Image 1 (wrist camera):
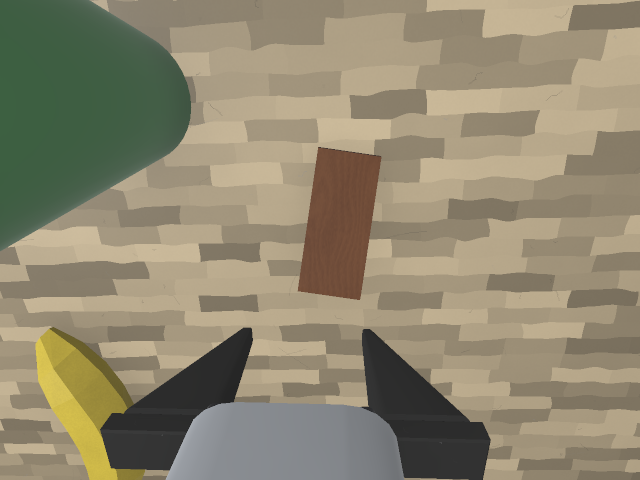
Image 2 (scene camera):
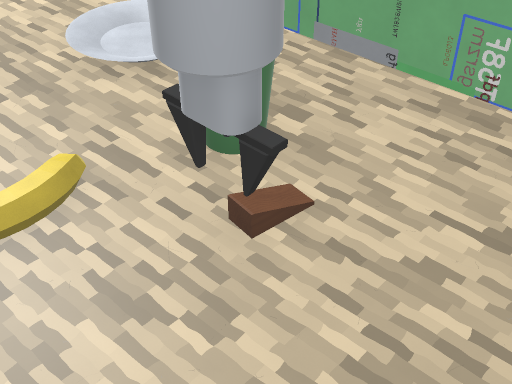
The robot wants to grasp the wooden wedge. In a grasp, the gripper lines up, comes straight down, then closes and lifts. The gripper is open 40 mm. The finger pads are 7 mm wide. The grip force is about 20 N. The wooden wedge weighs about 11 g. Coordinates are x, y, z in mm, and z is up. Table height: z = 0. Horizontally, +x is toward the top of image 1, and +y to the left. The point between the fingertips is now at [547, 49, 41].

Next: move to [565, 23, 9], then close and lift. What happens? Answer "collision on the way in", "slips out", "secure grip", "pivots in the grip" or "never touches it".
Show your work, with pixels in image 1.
Open fingertips: [327, 258] and [421, 258]
Their height above the table: 9 mm
Way in: a finger hits the wooden wedge at [322, 273].
Answer: collision on the way in

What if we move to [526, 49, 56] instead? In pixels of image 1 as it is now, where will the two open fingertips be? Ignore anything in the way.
[247, 410] and [362, 413]

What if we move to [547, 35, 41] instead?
[293, 335] and [403, 337]

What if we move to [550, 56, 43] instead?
[232, 330] and [343, 332]

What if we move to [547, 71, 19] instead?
[212, 302] and [306, 304]

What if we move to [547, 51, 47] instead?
[243, 345] and [357, 347]

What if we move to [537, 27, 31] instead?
[315, 343] and [416, 345]
